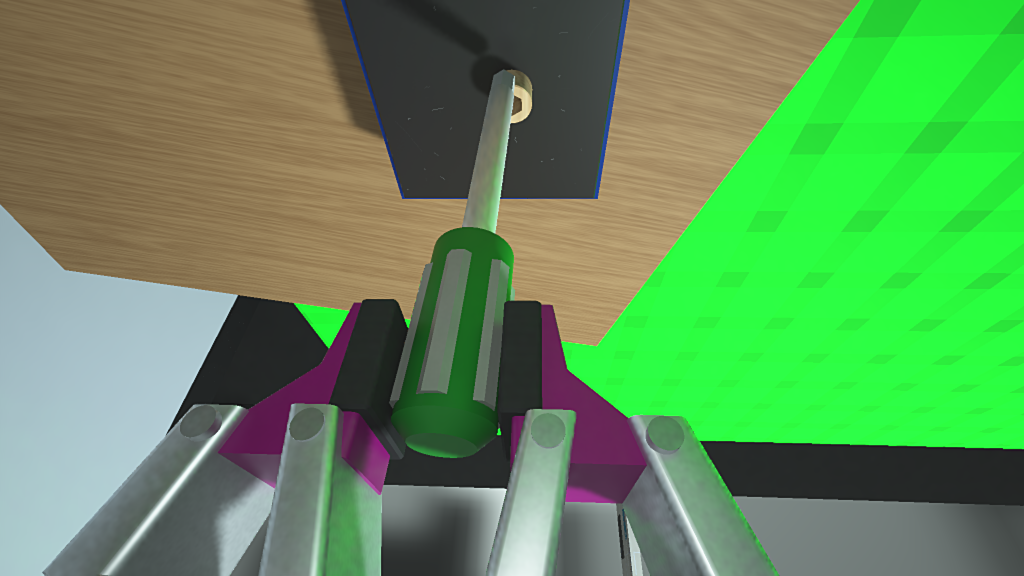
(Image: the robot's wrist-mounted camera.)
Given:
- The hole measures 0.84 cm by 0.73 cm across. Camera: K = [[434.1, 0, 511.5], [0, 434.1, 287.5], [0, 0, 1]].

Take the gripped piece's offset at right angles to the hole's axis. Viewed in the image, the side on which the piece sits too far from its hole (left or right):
Left
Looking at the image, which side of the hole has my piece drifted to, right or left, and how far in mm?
Left, 3 mm
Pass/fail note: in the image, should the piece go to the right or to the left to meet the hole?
To the right
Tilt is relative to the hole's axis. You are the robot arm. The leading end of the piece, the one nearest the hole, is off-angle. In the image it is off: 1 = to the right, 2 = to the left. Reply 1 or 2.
1
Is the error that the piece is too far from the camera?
No
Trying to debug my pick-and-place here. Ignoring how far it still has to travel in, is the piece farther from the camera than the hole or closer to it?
Closer
